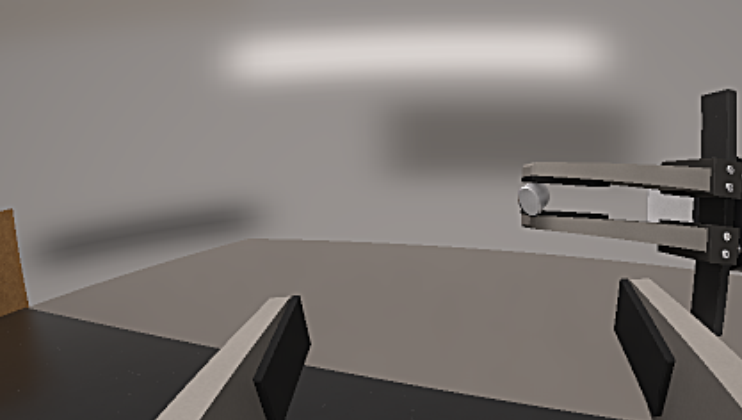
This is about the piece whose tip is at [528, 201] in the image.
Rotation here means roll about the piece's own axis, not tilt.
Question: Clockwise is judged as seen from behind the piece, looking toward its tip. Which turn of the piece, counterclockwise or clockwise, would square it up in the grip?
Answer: Counterclockwise
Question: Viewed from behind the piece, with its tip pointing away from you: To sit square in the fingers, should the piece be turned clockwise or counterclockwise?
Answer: Counterclockwise
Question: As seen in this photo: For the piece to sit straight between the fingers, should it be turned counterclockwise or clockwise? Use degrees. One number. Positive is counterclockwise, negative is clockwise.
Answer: -26
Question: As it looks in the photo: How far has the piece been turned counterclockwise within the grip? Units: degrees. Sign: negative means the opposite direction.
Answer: 26
